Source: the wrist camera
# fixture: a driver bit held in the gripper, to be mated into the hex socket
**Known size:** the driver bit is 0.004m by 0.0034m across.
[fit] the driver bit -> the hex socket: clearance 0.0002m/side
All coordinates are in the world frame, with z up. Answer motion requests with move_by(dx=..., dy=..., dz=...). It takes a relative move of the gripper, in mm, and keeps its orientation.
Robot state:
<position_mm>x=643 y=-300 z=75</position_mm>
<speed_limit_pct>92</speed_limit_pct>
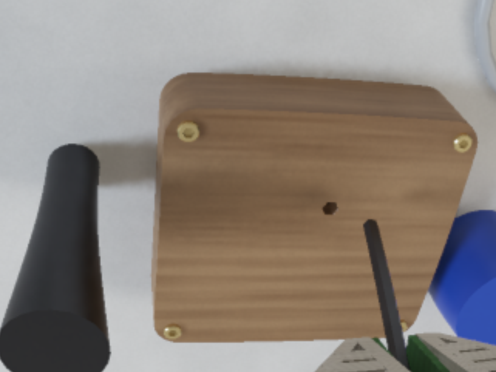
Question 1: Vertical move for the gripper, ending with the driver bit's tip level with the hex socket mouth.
move_by(dx=0, dy=0, dz=-11)
